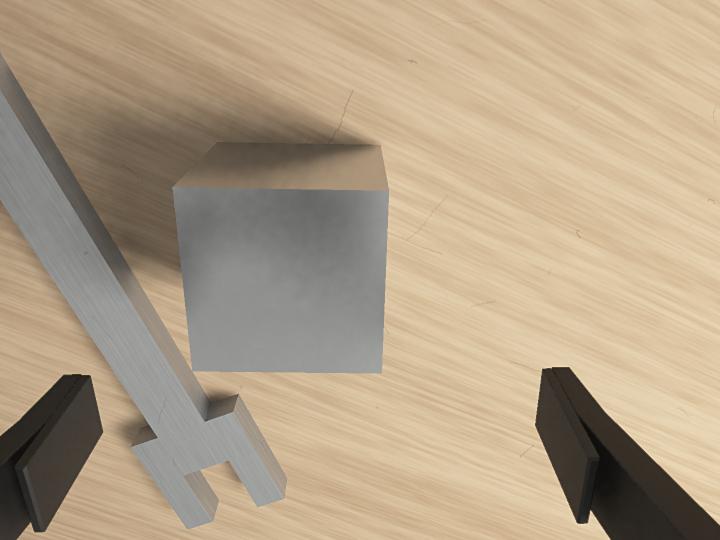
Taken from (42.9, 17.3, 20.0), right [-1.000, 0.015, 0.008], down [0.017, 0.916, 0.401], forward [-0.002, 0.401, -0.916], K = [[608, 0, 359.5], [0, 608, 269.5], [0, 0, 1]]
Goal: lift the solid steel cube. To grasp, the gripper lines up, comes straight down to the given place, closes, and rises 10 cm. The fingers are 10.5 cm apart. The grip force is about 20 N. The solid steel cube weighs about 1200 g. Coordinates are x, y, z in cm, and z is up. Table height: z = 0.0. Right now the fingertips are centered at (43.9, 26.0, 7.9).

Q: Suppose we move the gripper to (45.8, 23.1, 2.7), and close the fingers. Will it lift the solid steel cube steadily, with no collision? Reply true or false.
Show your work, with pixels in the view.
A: Open fingertips: (82, 218) and (433, 213)
Their height above the table: 2.7 cm
Way in: clear.
The fingers overlap it by 2.7 cm from their tips.
Width at the pads: 5.3 cm
Once gripped, the pads press on it head-on.
Weight: about 1200 g
Center of mass: (293, 249), 1.1 cm horizontally from the middle of where it's gripped
The pads can hold that.
Answer: true

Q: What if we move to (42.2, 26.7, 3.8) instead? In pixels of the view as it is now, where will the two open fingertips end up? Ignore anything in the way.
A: (210, 341) and (554, 336)

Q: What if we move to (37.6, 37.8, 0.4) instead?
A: (364, 522) and (607, 519)
